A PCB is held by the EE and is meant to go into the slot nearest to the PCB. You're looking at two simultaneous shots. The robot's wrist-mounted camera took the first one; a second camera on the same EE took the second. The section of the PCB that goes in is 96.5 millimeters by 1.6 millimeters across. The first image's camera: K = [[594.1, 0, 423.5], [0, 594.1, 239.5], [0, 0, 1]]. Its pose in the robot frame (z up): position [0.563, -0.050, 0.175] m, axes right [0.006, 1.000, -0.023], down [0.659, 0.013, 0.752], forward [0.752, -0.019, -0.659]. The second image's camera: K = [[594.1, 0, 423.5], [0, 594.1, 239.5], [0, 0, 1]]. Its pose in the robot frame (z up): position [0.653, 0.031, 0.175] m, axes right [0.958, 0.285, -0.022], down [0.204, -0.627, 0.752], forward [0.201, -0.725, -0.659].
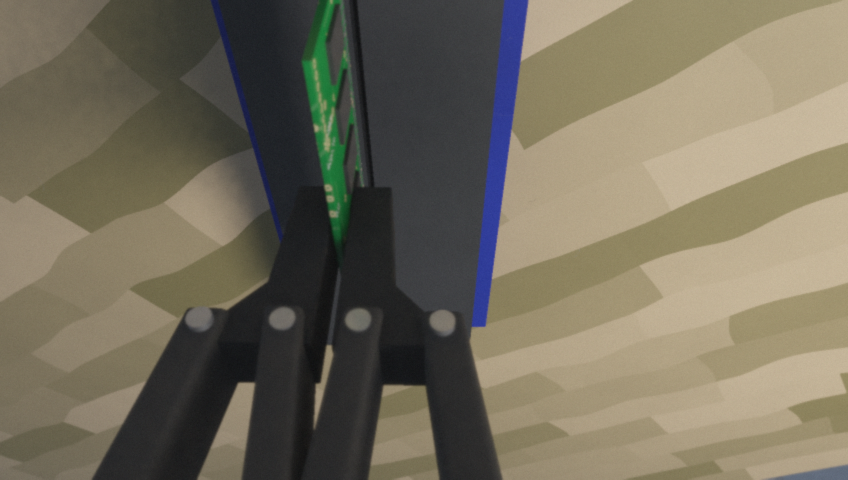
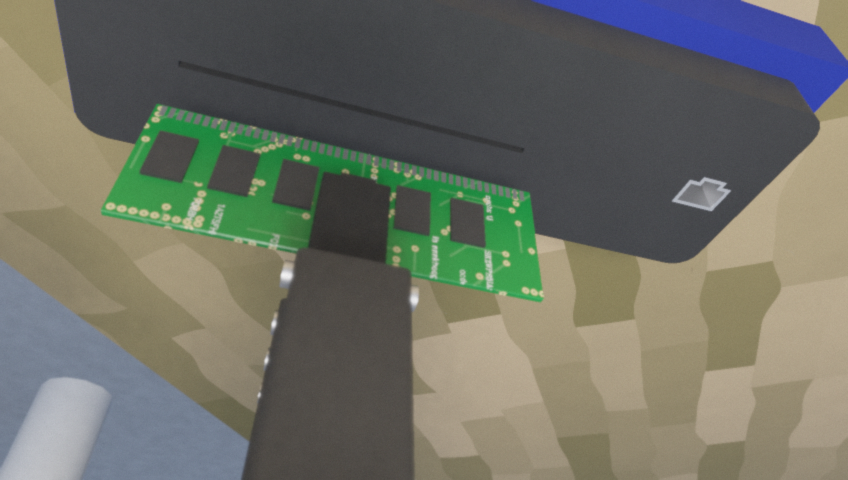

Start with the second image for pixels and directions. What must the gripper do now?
It's lined up and straight, so guide it straight in.
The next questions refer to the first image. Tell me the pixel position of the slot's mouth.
x=363, y=108
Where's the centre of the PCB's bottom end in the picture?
x=356, y=151
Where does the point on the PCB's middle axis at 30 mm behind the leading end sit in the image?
x=343, y=239
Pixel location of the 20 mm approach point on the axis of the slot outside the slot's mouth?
x=356, y=156
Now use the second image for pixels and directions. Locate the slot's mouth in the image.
x=361, y=109
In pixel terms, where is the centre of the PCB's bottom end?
x=354, y=152
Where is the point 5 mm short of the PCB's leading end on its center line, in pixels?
x=352, y=165
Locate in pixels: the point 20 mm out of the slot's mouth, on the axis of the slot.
x=354, y=157
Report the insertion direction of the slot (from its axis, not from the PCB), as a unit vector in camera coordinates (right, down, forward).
[0.02, -0.75, 0.66]
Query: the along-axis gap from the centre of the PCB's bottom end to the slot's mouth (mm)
18.0 mm
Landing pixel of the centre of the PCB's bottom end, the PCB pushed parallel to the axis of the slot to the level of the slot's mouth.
x=360, y=110
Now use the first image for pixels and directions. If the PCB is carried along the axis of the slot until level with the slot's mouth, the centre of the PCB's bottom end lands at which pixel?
x=363, y=108
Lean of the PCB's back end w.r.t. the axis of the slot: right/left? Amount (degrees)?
0.0 degrees
